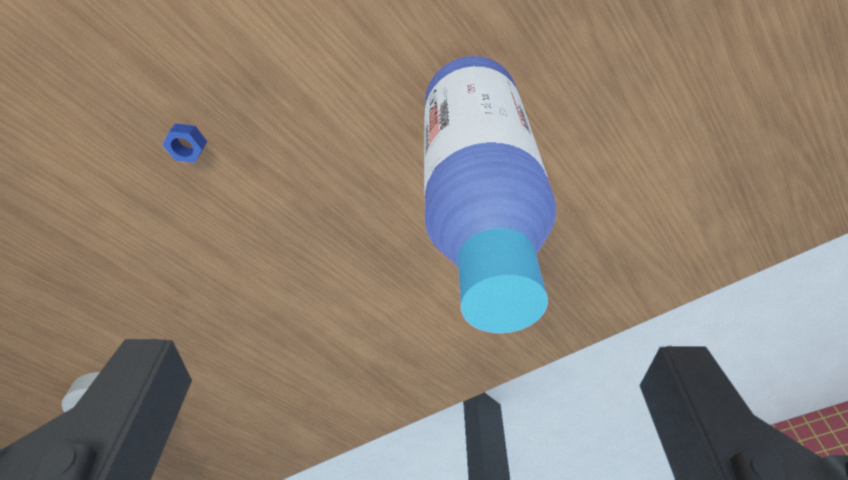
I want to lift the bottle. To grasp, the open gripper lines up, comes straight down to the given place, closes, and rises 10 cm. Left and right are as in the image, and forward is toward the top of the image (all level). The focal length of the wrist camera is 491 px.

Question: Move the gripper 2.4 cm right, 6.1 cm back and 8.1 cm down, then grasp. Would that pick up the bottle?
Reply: No
